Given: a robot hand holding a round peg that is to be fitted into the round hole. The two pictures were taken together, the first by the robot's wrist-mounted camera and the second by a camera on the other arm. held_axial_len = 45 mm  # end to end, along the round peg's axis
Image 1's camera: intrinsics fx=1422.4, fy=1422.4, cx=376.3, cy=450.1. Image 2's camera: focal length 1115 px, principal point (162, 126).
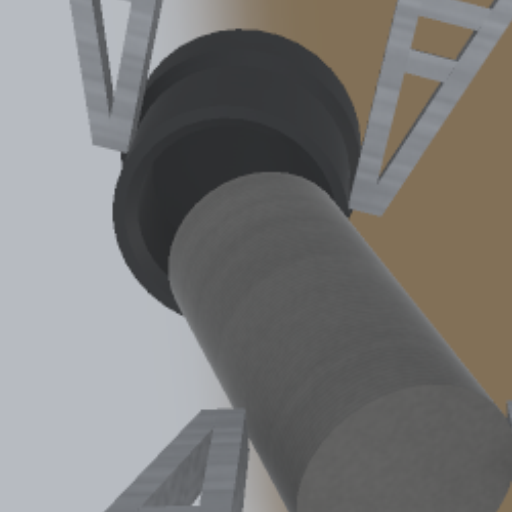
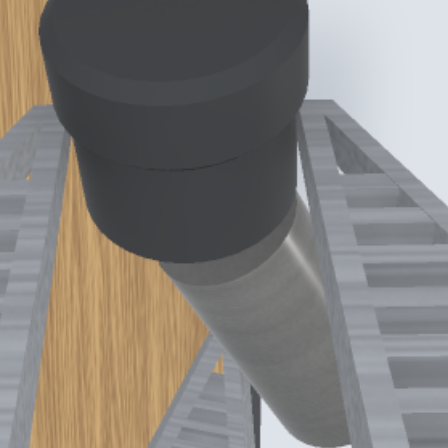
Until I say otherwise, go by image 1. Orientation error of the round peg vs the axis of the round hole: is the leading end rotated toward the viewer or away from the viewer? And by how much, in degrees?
Toward, 1°
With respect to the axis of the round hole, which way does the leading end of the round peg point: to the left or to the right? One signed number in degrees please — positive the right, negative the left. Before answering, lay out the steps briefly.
Leading end at (260, 259)
30 mm back along its center line: (351, 397)
If it were straight, that would be at (242, 384)
The difference has a component of 110.6 px to the right
At about 10.31 px/mm, that's 110.6 / 10.31 = 10.7 mm
Its tail end leans asin(10.7 / 30) = 21° that way, so its leading end points to the left
Answer: -21
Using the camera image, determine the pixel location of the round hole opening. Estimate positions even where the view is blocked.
(231, 221)
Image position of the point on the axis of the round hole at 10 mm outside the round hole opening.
(224, 254)
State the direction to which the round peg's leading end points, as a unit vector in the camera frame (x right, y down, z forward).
[-0.36, -0.55, 0.75]
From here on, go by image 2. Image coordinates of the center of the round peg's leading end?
(223, 220)
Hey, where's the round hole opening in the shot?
(190, 180)
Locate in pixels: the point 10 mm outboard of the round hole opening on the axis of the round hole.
(195, 230)
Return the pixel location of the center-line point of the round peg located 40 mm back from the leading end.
(325, 371)
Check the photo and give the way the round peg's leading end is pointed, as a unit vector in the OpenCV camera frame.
[-0.44, -0.65, -0.62]
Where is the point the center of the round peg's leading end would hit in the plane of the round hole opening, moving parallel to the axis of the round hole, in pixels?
(220, 177)
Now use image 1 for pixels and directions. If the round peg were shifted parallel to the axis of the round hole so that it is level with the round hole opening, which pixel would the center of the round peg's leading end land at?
(264, 230)
